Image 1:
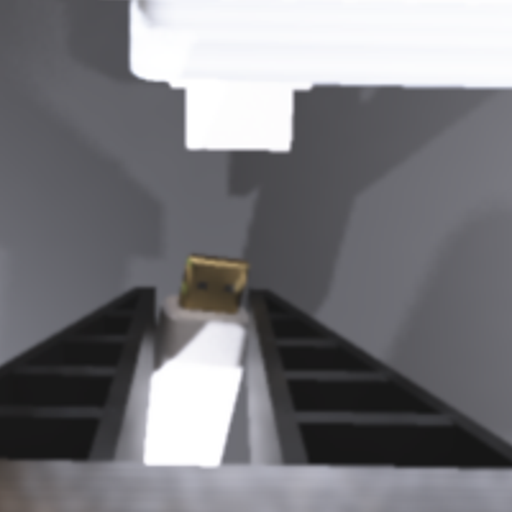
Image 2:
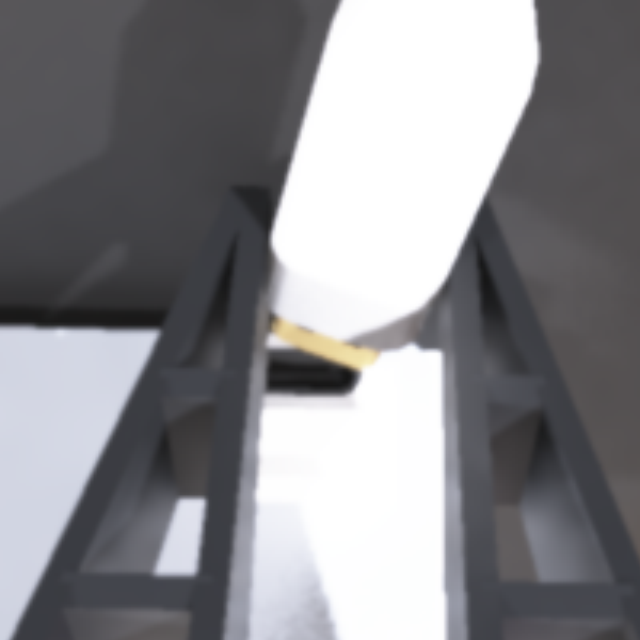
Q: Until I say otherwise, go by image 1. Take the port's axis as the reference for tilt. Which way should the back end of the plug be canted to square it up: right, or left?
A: It should be canted right.
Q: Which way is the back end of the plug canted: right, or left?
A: It's canted left.
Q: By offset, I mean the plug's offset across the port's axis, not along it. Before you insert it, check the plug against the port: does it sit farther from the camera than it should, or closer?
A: Closer
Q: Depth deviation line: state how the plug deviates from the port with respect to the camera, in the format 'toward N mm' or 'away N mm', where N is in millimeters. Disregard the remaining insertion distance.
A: toward 5.4 mm
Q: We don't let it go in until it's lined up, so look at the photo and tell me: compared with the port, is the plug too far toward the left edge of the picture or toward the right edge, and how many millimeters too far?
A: Toward the left edge, 2.0 mm
